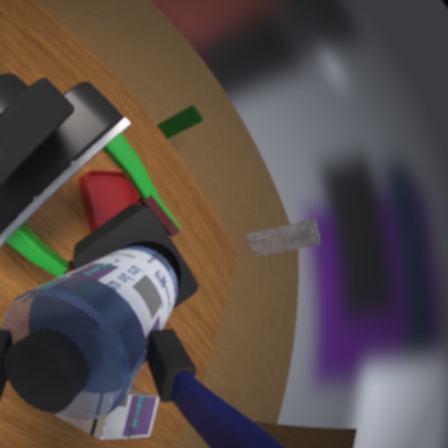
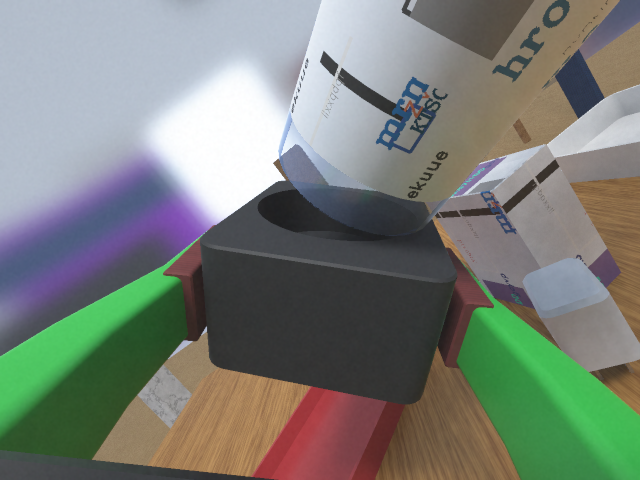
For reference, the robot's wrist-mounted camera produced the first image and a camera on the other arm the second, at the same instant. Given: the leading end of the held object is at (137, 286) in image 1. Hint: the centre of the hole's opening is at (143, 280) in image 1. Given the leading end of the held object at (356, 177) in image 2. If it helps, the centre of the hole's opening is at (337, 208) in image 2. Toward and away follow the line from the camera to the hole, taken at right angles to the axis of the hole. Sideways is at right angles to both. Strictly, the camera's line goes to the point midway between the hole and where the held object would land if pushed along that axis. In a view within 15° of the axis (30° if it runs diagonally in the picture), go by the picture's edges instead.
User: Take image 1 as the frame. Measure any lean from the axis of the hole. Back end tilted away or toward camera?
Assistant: toward
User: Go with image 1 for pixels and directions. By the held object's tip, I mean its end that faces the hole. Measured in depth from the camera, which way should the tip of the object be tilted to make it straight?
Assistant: Toward the camera
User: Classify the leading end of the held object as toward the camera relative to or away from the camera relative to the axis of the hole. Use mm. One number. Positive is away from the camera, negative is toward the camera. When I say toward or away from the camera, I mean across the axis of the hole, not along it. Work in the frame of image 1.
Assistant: -3.9
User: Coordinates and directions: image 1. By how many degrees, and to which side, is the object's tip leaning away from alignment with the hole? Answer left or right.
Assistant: 21 degrees, right
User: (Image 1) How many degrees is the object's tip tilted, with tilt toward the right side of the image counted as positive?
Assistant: 21°
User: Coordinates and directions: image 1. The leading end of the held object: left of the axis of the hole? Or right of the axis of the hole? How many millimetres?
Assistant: left, 6.1 mm
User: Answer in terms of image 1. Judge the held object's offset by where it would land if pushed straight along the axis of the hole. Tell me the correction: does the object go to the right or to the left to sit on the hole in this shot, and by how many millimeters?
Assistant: To the right, 6.1 millimeters
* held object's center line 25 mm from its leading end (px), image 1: (125, 298)
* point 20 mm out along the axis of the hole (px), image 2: (343, 153)
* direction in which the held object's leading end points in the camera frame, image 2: [-0.35, 0.63, 0.69]
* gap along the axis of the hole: 13.3 mm
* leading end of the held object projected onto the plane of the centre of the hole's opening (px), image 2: (352, 214)
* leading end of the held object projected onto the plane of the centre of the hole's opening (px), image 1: (134, 279)
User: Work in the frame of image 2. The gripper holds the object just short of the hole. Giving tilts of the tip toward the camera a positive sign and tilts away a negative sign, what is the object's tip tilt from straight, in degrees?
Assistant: -21°
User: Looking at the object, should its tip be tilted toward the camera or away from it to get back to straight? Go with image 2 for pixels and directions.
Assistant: toward
